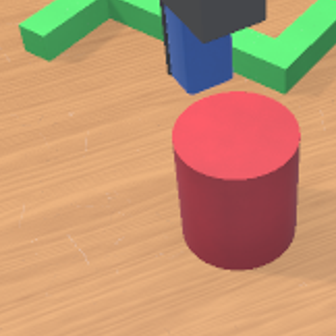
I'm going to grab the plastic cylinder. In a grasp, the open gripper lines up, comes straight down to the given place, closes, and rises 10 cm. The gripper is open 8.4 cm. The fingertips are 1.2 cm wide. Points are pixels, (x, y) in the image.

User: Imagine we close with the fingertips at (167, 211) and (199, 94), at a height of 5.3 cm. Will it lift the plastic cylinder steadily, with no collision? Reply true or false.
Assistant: false
